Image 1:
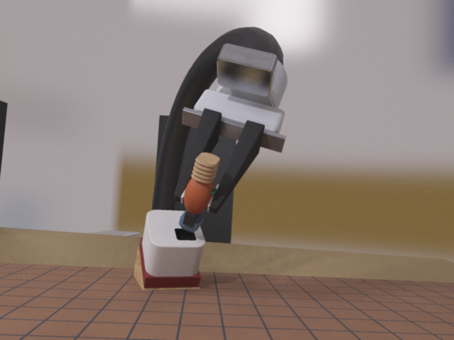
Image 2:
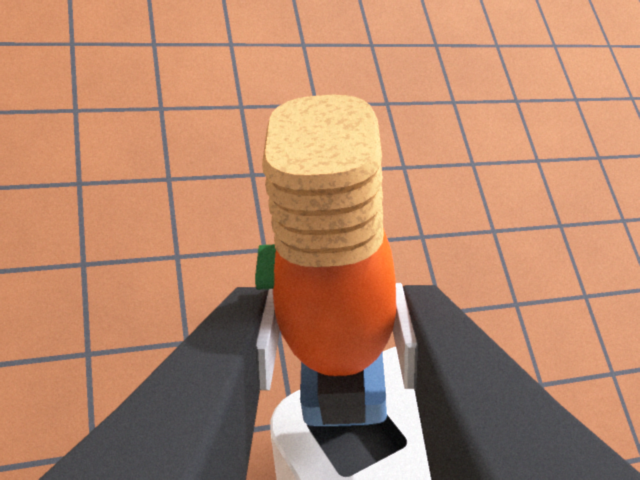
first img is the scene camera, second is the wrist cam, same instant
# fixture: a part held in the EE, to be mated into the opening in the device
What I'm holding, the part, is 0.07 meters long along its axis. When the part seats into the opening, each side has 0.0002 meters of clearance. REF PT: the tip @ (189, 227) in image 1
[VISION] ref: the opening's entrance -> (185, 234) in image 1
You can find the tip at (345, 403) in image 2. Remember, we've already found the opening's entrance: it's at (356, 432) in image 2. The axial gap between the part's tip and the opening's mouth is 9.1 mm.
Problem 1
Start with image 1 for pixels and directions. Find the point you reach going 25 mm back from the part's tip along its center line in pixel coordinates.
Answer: (195, 203)

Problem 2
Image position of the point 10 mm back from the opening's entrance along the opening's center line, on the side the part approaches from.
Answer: (187, 225)

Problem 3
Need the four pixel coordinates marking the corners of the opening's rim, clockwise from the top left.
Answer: (174, 228), (193, 228), (196, 240), (177, 240)

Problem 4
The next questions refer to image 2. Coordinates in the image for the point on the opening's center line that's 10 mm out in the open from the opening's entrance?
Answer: (356, 404)

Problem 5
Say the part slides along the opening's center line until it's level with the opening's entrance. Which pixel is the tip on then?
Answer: (345, 428)

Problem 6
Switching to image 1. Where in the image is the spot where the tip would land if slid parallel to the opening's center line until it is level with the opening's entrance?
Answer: (187, 235)

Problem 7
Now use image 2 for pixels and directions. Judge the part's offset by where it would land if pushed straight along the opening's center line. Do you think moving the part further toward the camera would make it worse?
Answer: No

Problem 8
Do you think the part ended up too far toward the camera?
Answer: No

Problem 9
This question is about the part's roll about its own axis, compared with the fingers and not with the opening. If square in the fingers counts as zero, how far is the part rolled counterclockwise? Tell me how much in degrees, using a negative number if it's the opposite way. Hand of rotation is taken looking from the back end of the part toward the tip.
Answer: 0.1

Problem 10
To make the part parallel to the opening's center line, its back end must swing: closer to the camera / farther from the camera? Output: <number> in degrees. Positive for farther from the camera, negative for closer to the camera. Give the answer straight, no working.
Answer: 2.4

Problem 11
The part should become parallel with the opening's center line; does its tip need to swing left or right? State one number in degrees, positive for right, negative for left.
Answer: -2.4

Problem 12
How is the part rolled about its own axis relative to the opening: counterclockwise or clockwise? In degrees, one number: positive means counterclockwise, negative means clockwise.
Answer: -29.8

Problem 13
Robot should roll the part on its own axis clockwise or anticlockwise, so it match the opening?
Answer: anticlockwise
